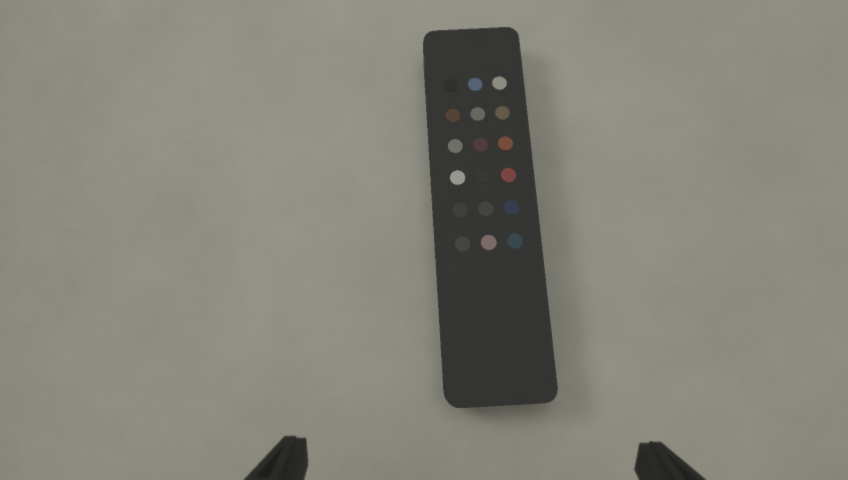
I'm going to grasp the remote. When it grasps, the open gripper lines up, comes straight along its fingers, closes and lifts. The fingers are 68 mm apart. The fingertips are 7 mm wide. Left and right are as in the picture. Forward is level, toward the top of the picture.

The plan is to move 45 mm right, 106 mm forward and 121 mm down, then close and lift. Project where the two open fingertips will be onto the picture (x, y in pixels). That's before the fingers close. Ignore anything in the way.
[467, 175] and [611, 177]

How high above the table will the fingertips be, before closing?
18 mm

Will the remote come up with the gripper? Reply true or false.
false
